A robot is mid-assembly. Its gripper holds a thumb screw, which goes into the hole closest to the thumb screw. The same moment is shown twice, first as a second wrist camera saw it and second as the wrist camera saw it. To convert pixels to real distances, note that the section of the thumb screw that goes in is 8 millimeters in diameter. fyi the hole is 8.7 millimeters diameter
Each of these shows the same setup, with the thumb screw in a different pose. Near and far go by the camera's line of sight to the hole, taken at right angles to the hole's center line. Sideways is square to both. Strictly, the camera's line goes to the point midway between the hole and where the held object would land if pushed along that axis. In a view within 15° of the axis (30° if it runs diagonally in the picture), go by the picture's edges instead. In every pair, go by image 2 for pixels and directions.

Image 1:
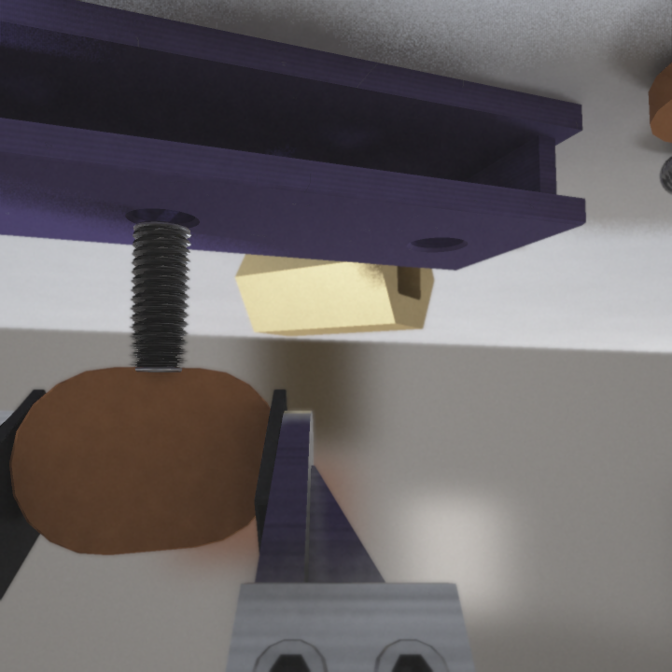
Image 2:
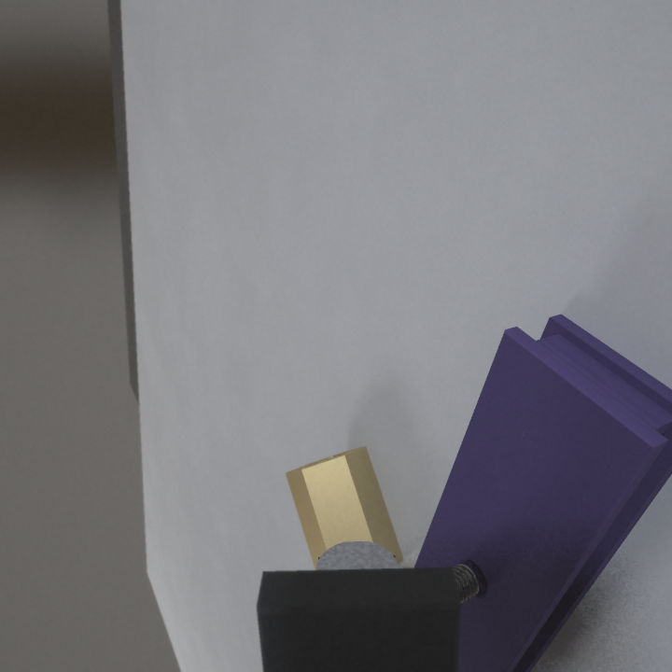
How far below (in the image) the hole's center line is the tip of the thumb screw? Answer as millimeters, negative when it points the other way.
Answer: 0

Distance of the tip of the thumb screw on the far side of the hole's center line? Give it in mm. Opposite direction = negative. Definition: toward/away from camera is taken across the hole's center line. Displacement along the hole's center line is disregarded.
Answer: 0

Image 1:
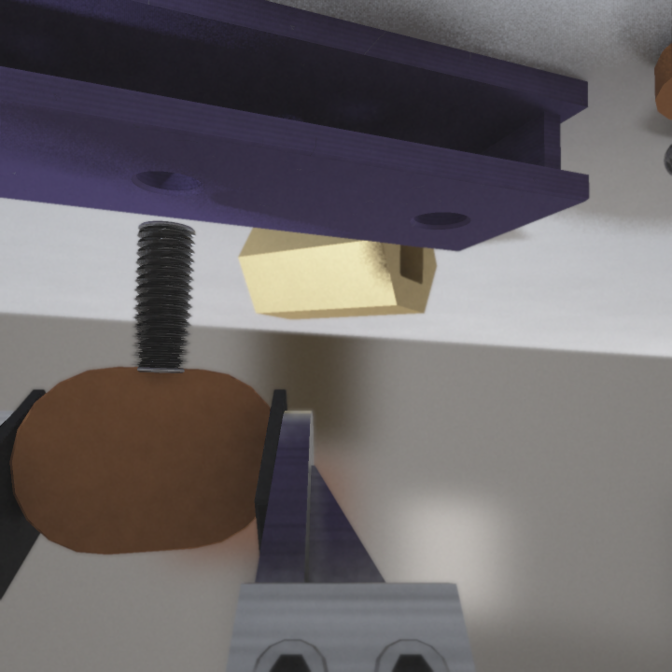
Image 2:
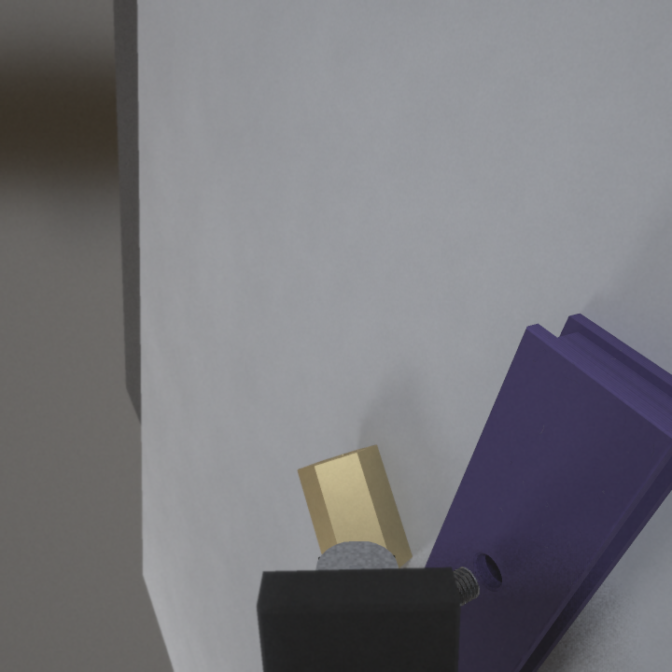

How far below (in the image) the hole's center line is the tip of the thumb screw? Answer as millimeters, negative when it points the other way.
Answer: 0

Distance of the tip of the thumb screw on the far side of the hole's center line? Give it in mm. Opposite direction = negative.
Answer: 0

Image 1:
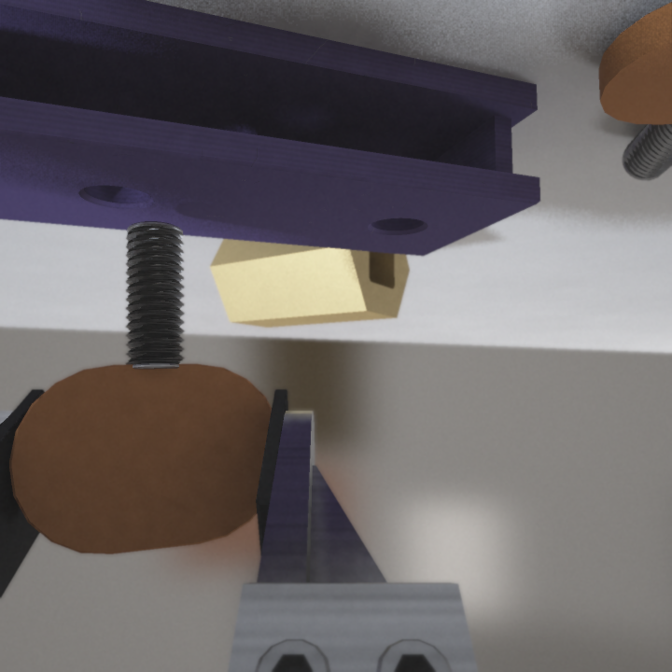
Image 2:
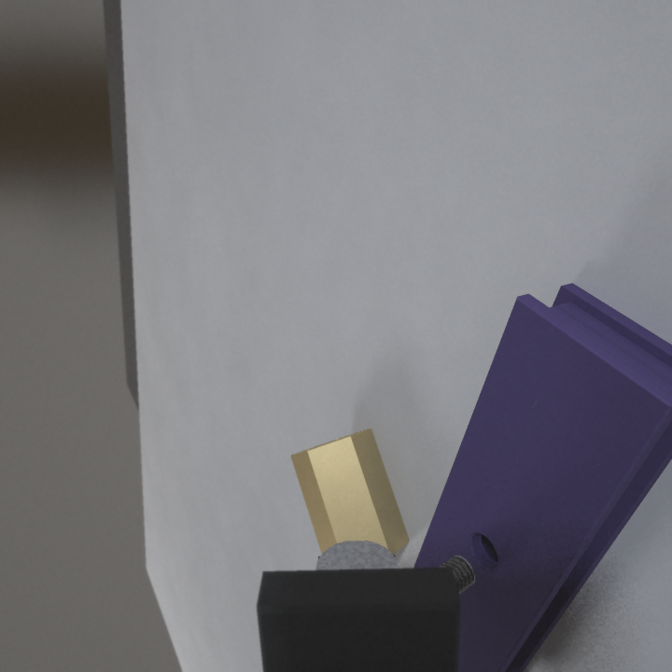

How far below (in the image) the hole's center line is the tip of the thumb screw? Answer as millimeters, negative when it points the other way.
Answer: 1

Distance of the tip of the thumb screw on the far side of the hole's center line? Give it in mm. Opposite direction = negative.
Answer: 5

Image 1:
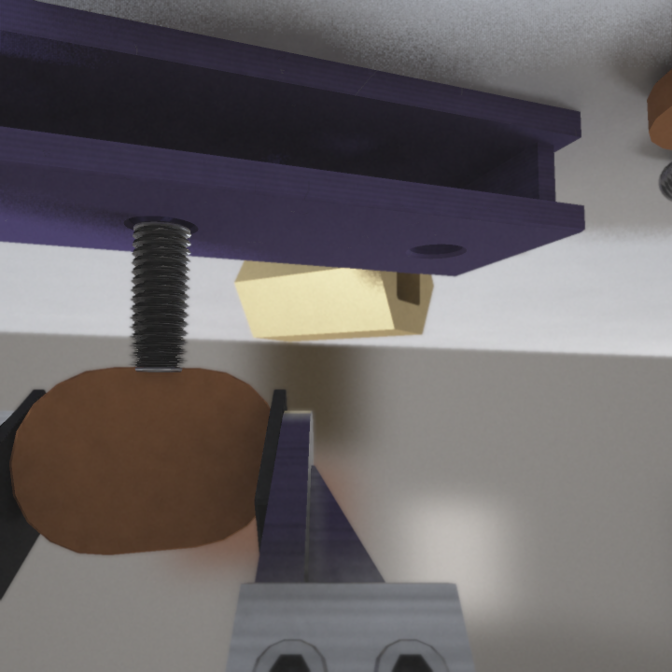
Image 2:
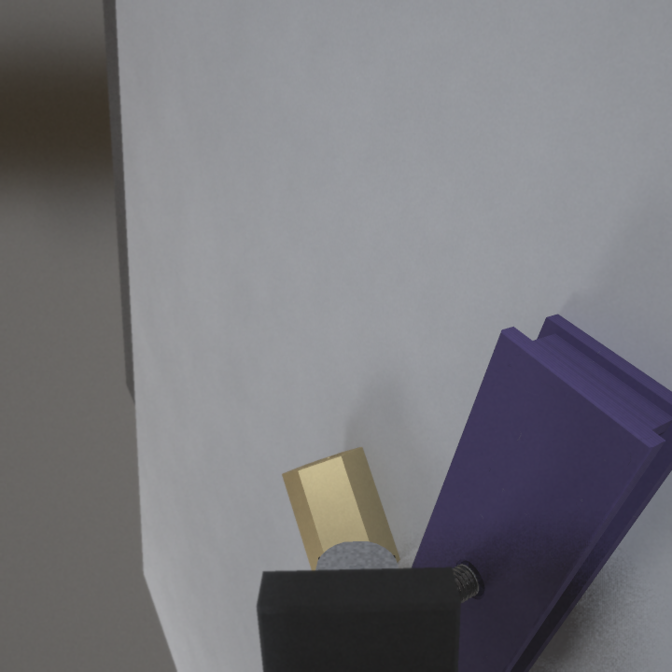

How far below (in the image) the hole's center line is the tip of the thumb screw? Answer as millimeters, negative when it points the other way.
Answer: 0

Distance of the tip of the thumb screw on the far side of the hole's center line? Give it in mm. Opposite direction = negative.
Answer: 0

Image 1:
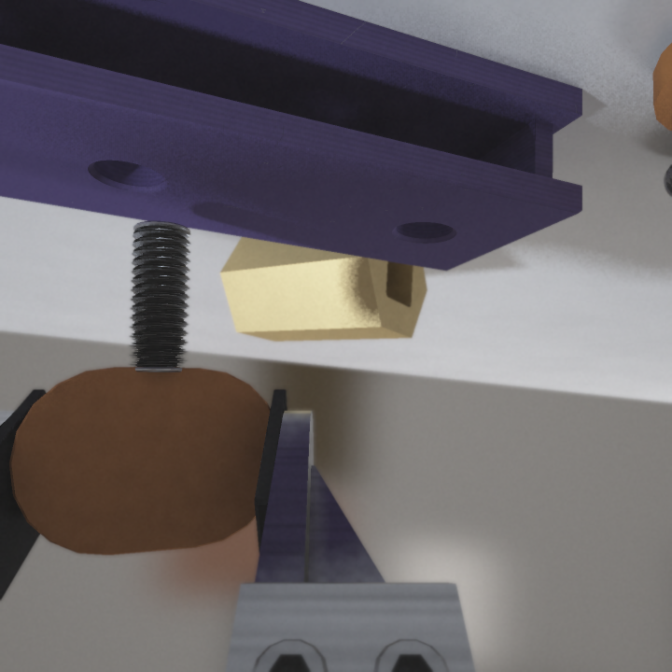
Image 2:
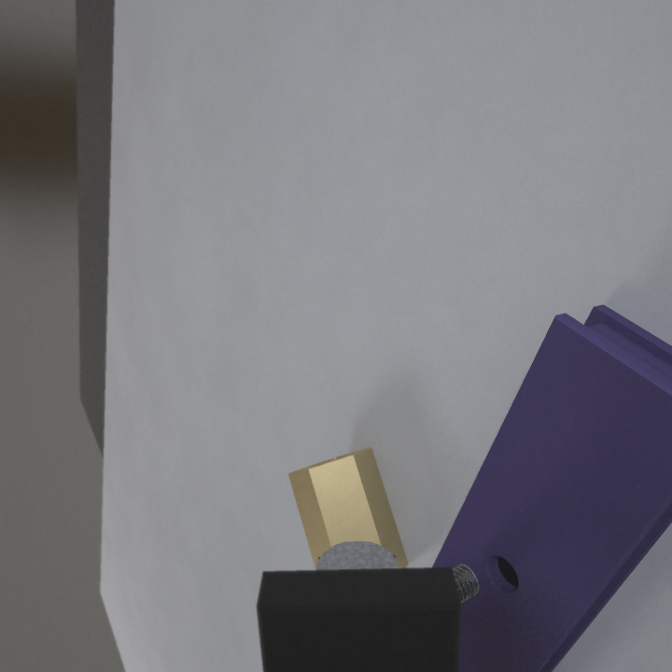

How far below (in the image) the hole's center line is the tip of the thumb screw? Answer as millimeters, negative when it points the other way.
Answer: -3

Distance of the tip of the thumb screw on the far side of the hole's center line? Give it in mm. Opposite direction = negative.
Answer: 6
